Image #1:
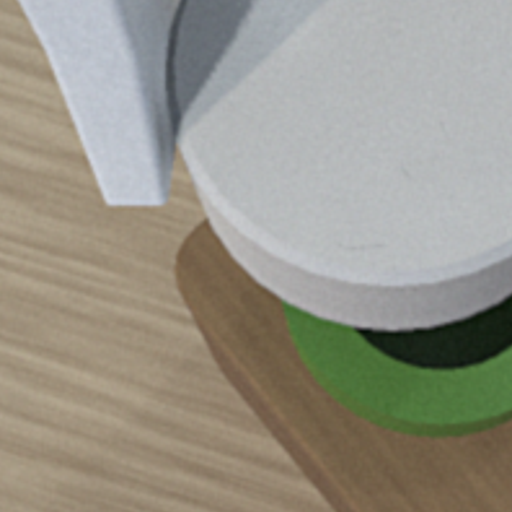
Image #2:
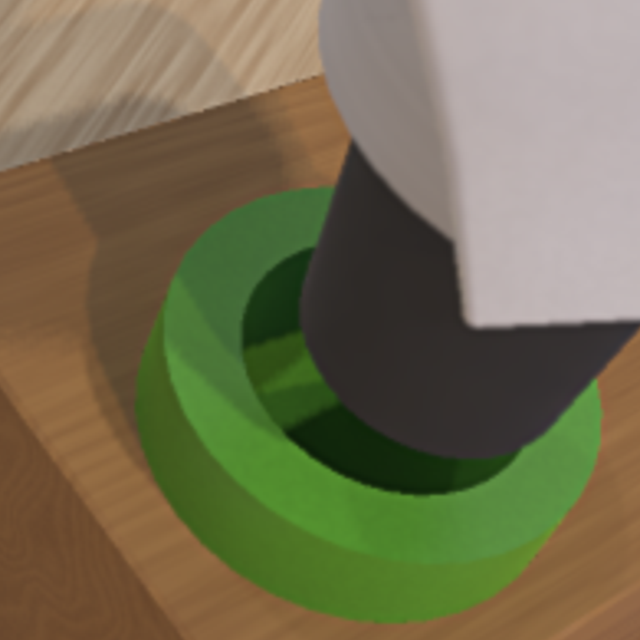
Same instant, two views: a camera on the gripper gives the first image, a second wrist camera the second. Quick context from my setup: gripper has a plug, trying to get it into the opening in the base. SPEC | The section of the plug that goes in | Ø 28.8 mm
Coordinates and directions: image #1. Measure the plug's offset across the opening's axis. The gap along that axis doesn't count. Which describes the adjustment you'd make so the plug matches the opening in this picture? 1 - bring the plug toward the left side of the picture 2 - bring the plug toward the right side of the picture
2

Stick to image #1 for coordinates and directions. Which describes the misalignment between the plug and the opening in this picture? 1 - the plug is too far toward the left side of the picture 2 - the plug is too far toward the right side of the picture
1

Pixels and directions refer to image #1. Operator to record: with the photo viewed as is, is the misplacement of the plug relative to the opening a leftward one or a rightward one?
Leftward
